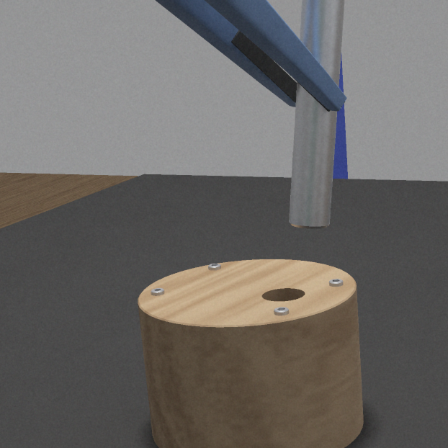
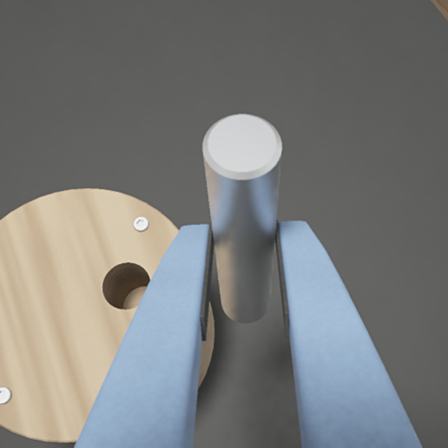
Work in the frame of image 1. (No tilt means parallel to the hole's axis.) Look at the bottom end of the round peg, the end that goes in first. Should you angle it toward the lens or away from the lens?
away

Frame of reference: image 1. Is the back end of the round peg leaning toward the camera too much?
No

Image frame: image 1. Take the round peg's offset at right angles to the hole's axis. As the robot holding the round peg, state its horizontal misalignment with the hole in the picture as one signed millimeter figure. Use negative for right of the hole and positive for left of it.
-10.6 mm

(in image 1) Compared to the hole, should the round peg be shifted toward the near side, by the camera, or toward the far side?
Toward the far side, 41.2 mm.

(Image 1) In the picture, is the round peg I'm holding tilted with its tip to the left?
Yes

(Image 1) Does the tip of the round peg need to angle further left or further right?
Further right
